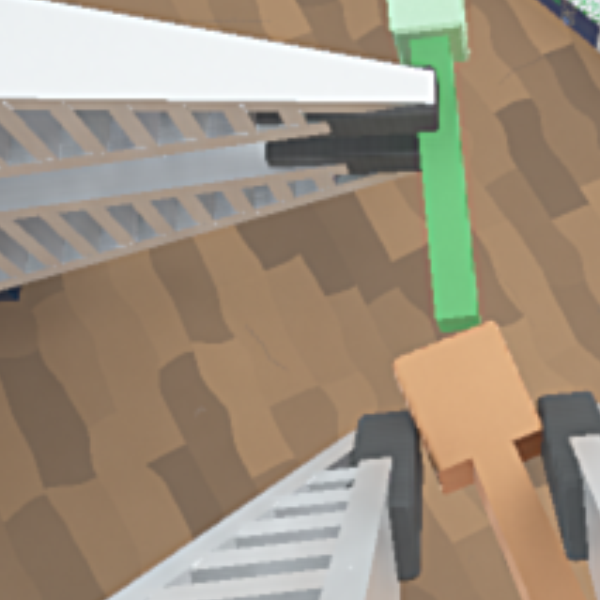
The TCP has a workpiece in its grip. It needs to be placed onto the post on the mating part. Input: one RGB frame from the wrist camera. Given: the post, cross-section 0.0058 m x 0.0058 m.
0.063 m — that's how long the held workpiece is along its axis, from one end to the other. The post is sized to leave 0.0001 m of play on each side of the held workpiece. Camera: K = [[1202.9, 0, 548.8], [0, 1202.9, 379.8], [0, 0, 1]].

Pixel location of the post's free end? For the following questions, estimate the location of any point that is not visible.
[458, 323]

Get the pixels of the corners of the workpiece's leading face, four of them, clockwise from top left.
[390, 360], [494, 318], [496, 353], [400, 392]

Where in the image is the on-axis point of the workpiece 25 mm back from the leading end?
[535, 561]

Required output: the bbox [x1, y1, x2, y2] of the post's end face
[436, 314, 480, 332]

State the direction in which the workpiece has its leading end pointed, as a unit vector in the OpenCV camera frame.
[-0.40, -0.88, 0.26]

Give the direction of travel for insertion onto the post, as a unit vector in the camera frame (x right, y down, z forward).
[-0.11, -0.95, 0.29]

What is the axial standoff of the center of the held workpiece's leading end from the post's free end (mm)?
16.2 mm

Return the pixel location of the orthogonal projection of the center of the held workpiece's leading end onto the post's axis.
[469, 432]

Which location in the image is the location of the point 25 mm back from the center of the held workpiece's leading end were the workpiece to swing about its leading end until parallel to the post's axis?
[467, 580]

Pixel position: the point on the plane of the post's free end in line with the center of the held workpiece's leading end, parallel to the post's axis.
[433, 224]

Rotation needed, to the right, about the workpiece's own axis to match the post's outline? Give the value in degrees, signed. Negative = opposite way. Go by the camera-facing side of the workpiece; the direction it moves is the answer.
-4

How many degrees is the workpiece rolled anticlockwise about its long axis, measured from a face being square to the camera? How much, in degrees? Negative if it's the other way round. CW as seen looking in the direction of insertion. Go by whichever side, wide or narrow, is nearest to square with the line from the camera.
-4

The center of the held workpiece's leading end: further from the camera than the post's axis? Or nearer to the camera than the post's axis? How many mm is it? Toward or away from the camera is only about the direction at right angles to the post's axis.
nearer, 34.6 mm

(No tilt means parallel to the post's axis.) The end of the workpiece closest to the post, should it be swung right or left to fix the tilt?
It should be swung right.

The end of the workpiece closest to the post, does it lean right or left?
It leans left.
